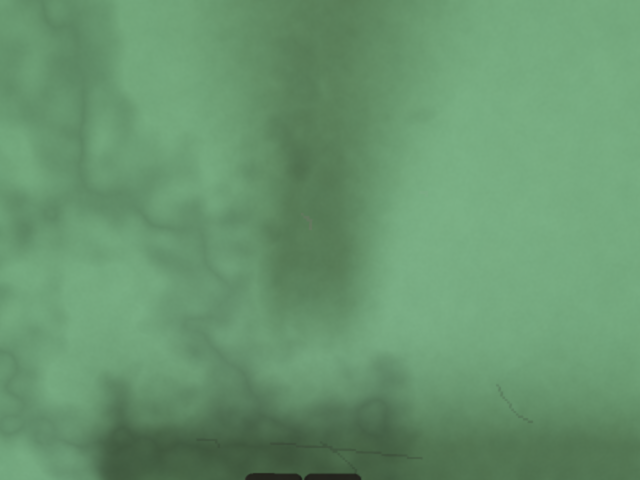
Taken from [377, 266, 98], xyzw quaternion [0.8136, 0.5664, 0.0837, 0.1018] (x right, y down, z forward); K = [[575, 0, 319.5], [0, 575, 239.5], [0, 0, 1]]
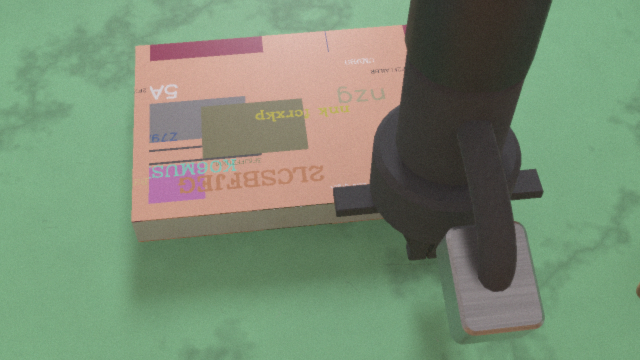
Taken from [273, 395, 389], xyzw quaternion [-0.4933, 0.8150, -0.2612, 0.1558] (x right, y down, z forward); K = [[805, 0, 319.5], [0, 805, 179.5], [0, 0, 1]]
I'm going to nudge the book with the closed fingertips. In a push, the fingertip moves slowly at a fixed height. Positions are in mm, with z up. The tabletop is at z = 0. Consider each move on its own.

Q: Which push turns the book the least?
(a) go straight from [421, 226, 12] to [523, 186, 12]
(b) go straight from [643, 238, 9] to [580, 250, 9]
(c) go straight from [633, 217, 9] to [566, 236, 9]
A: (b)

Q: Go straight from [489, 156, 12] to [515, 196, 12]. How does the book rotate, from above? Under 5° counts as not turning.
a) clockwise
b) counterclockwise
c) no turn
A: c

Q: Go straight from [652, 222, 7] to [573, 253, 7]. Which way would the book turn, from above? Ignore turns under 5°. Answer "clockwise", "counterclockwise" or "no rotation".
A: no rotation

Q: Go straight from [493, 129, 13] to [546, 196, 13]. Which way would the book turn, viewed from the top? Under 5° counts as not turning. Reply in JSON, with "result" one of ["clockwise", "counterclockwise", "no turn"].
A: {"result": "counterclockwise"}

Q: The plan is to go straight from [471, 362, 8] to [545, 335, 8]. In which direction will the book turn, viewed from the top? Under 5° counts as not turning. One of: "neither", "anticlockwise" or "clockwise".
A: clockwise

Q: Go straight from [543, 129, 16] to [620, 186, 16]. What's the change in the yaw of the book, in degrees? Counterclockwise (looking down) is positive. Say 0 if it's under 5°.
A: 28
